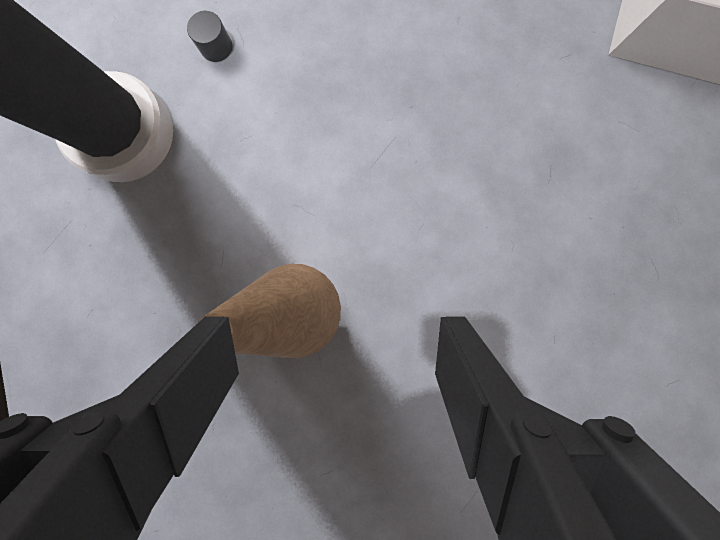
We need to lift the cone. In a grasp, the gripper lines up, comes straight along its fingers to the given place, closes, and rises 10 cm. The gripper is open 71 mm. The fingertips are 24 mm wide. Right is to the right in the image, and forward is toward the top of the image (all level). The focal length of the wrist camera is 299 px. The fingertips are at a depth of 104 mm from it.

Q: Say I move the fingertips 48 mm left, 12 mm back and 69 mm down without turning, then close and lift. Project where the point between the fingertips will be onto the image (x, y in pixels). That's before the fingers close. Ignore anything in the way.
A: (264, 344)

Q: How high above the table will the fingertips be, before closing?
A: 79 mm

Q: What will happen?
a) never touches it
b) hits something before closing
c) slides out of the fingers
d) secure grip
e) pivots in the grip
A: d
